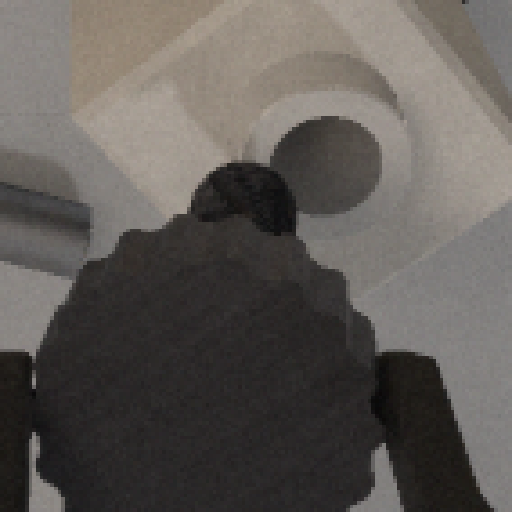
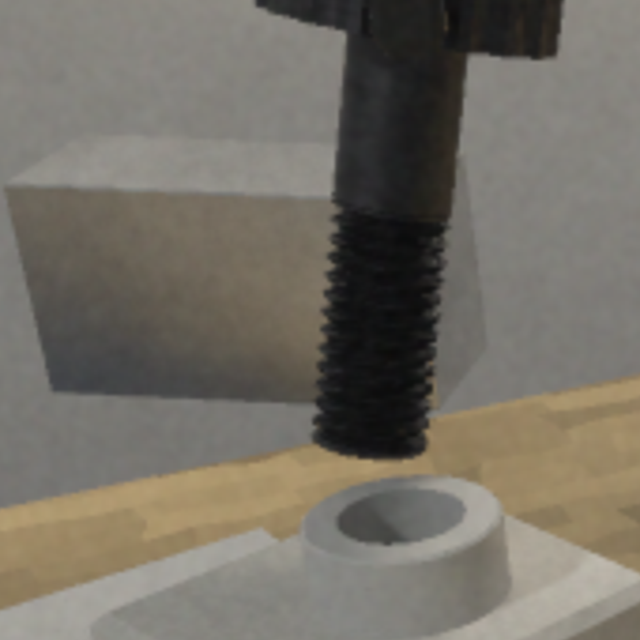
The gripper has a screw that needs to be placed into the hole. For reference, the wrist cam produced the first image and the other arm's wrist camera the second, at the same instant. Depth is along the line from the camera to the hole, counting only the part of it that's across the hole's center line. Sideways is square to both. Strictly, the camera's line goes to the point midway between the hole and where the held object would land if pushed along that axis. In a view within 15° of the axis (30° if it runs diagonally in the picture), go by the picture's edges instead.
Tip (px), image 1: (244, 210)
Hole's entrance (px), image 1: (325, 167)
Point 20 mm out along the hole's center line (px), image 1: (353, 265)
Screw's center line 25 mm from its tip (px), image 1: (227, 293)
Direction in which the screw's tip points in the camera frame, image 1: [0.17, -0.26, 0.95]
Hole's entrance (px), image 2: (401, 516)
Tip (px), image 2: (369, 445)
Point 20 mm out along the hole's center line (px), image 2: (374, 334)
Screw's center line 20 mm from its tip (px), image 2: (387, 259)
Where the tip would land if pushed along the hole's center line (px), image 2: (374, 478)
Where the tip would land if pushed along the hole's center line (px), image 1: (240, 192)
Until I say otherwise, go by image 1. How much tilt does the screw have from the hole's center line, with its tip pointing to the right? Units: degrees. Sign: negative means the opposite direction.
6.2
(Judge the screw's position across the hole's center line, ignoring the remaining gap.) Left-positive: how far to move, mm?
-9.9 mm
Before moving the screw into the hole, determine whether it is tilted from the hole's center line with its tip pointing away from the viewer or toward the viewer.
Away
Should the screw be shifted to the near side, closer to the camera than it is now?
Yes
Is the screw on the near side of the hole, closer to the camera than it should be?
No
